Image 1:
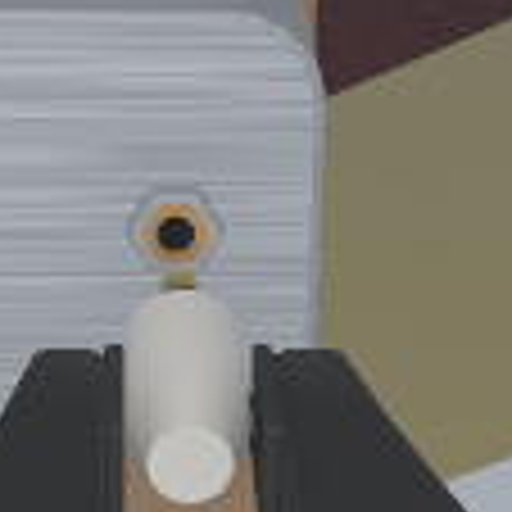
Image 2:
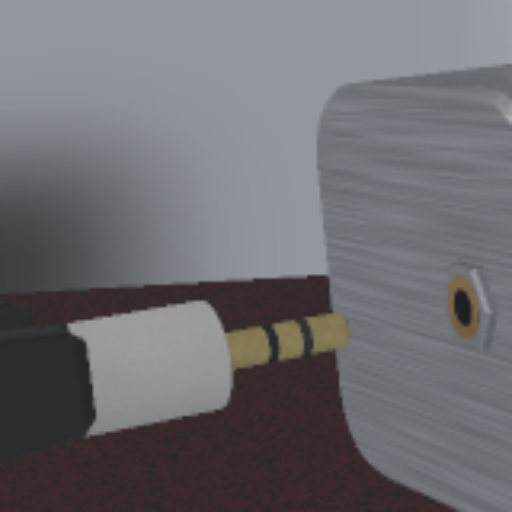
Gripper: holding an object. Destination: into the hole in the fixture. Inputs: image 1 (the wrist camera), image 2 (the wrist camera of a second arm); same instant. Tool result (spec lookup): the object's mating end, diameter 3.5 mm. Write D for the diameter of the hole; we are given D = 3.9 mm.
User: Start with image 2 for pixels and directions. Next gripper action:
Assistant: It's lined up and straight, so push it straight in.
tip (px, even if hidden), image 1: (179, 284)
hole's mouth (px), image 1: (175, 234)
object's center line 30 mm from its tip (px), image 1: (187, 424)
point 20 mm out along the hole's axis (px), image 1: (180, 313)
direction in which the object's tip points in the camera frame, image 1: [0.00, -0.43, 0.90]
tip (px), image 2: (344, 329)
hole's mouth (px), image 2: (463, 307)
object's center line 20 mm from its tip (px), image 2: (149, 366)
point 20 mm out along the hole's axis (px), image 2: (281, 342)
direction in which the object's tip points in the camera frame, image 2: [0.88, -0.17, 0.45]
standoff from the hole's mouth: 1.33 cm
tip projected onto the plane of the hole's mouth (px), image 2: (463, 306)
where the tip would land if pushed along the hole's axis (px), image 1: (176, 233)
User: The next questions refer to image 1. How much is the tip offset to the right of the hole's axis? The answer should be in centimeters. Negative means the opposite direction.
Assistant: 0.01
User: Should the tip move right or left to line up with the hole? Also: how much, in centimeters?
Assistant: left, 0.01 cm
